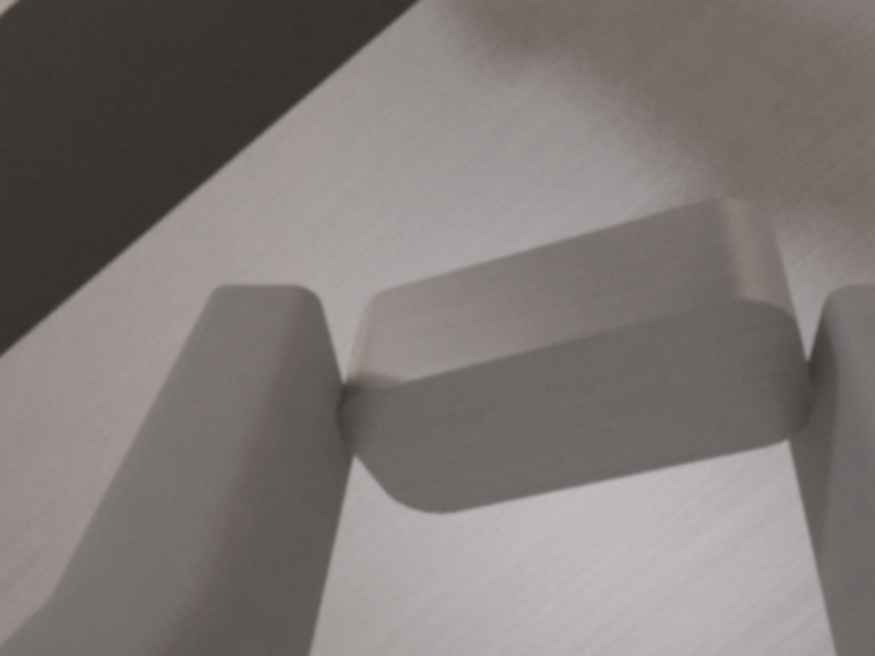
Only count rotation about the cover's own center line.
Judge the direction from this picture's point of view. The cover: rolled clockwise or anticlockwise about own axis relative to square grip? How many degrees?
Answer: Anticlockwise, 19°
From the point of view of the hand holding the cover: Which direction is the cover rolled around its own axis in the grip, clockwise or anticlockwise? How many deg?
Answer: Anticlockwise, 19°
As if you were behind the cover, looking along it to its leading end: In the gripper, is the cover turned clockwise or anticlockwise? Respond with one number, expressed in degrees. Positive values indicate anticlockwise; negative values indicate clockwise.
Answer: 19
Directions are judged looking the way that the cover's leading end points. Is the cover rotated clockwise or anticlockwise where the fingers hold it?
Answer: Anticlockwise
